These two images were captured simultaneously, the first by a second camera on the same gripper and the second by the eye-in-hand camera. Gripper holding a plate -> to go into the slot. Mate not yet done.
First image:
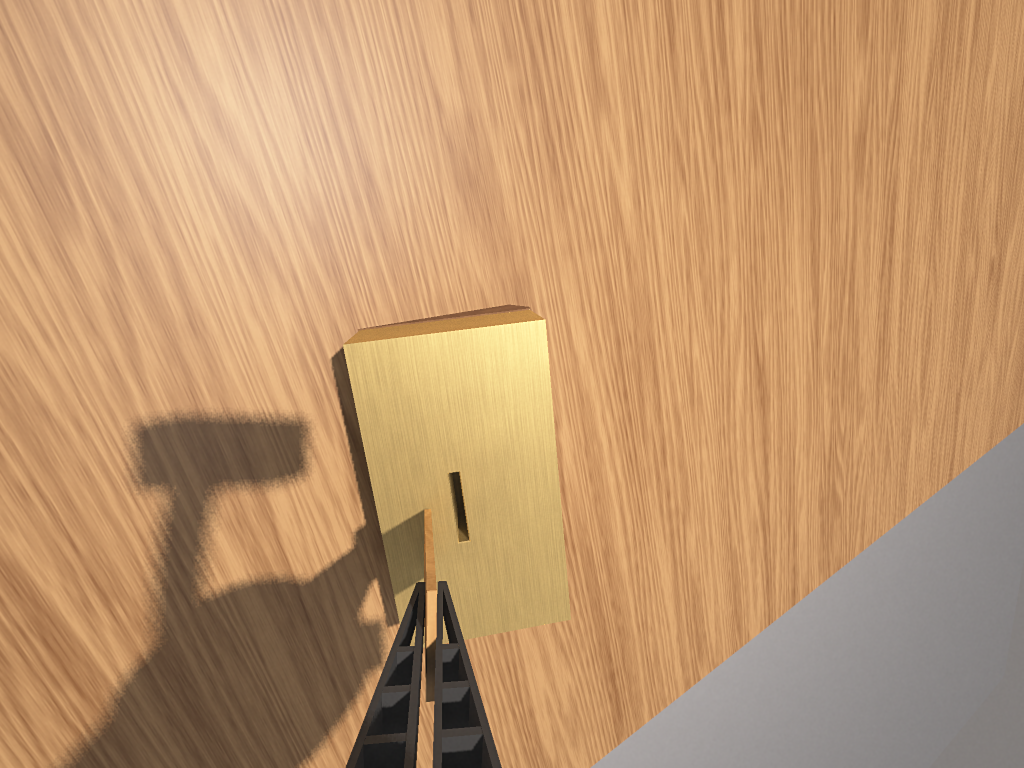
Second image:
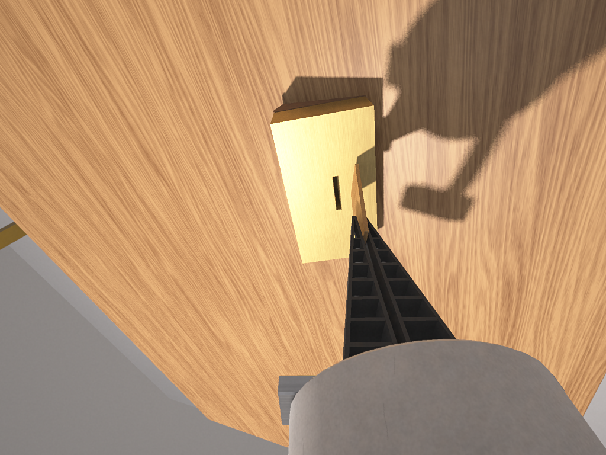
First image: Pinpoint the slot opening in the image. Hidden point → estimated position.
(459, 508)
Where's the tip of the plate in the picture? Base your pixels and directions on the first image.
(427, 545)
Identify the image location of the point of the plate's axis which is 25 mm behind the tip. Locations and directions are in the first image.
(428, 574)
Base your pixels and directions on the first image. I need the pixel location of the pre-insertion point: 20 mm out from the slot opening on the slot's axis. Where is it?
(460, 537)
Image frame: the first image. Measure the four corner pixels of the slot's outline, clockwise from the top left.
(448, 473), (459, 472), (469, 541), (458, 542)
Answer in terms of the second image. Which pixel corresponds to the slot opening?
(337, 193)
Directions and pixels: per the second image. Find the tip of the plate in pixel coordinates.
(354, 179)
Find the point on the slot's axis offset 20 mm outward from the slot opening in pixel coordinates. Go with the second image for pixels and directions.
(340, 206)
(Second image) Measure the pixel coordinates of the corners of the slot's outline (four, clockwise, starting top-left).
(332, 176), (338, 176), (341, 209), (336, 210)
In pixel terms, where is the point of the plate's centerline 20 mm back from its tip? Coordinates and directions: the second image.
(356, 196)
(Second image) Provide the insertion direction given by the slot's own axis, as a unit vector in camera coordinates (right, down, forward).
[0.00, -0.57, 0.82]
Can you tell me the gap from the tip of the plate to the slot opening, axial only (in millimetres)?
3.1 mm
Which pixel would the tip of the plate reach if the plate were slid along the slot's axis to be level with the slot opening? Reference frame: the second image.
(353, 177)
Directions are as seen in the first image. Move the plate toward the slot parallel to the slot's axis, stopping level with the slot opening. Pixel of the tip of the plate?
(427, 540)
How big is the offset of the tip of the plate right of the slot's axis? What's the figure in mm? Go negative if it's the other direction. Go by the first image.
-11.8
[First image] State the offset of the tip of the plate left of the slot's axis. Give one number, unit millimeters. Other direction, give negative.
11.8
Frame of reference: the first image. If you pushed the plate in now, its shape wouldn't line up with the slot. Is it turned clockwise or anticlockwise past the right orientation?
It's turned clockwise past it.
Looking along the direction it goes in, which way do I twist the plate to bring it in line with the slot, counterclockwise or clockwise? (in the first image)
Twist it 9.0° counterclockwise.
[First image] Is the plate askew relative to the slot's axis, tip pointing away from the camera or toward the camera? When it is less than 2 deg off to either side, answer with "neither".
Away
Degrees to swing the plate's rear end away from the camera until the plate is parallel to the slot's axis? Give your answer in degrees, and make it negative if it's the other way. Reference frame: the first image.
12.1
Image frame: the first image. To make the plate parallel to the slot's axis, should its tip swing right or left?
Right
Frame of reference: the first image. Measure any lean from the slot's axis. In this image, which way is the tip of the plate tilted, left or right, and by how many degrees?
Left, 2.9 degrees
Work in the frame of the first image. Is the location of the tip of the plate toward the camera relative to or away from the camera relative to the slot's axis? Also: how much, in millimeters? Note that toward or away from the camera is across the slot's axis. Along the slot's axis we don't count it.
Away, 13.7 mm
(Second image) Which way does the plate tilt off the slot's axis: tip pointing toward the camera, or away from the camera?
Toward
